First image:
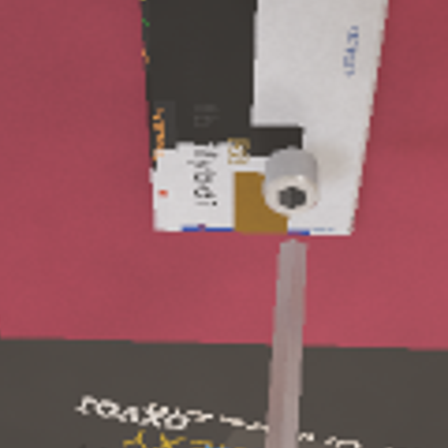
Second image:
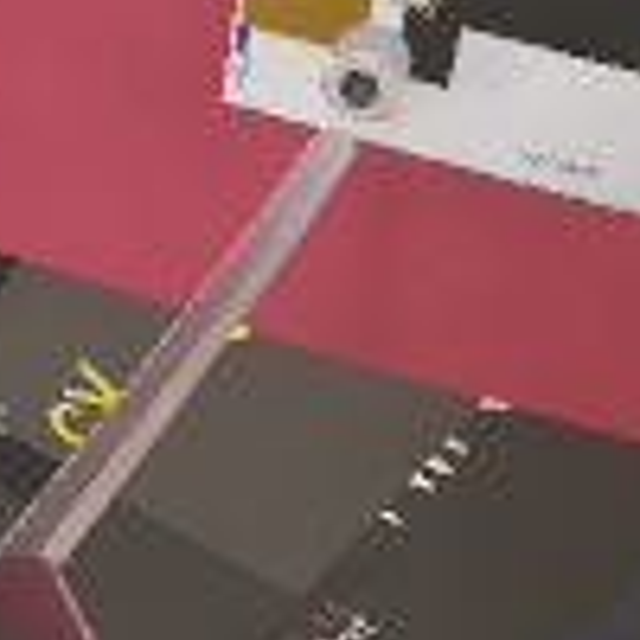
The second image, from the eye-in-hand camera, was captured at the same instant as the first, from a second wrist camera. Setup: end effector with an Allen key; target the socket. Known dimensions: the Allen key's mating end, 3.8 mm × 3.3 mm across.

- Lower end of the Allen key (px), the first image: (293, 247)
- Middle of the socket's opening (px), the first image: (292, 197)
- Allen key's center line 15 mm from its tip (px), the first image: (286, 354)
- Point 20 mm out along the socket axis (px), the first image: (294, 320)
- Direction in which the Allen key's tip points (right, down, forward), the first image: [0.07, -0.86, 0.51]
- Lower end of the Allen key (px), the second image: (336, 143)
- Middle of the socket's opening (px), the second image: (359, 90)
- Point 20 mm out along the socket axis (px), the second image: (301, 223)
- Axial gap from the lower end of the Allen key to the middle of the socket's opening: 8.7 mm
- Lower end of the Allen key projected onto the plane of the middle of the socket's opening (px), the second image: (358, 90)
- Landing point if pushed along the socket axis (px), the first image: (292, 197)
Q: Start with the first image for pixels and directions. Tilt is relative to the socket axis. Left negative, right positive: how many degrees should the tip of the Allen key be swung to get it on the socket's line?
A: -4°
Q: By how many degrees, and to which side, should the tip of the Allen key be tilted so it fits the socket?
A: 4° to the left
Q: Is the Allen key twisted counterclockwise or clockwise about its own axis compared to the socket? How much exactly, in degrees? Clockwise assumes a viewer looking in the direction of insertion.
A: Unclear from this view: somewhere between 28 degrees clockwise and 7 degrees counterclockwise. A closer look or another angle would help.
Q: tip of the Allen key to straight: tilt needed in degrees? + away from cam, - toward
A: +6°
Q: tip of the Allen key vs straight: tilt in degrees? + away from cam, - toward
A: -6°
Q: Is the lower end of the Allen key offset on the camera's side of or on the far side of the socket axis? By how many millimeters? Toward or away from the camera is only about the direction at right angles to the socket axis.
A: 0.0 mm
